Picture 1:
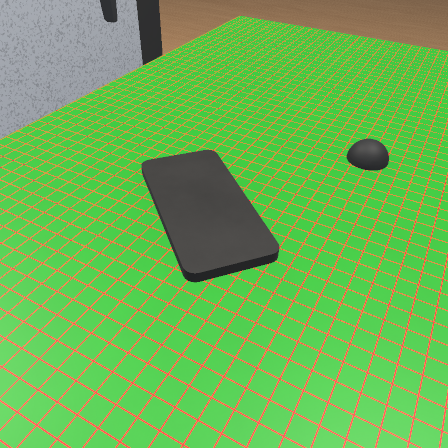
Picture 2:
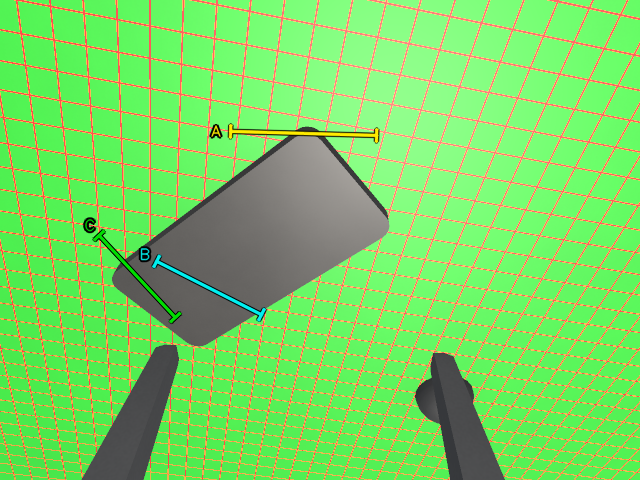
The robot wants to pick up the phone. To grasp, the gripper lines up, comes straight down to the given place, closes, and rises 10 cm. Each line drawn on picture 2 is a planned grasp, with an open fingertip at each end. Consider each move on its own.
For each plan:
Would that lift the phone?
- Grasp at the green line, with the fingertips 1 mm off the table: No
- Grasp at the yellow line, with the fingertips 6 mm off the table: No
